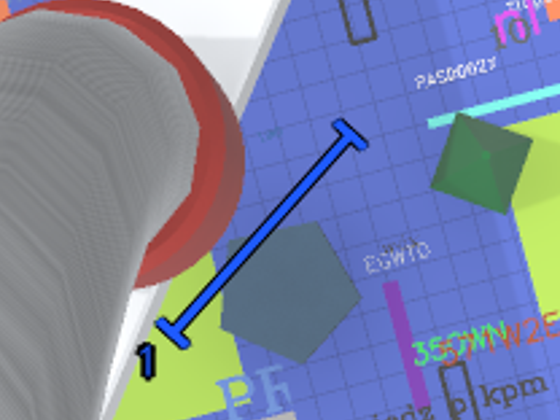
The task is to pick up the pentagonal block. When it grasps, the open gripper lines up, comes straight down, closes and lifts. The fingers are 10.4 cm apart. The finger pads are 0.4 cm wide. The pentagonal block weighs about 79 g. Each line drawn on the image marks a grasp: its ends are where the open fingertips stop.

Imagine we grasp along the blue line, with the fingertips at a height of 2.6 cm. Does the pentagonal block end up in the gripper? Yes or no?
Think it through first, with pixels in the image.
Open fingertips: (172, 333) and (350, 134)
Way in: clear.
The fingers overlap it by 1.8 cm from their tips.
They meet a corner or a slope.
That's too steep for friction to hold.
Answer: No
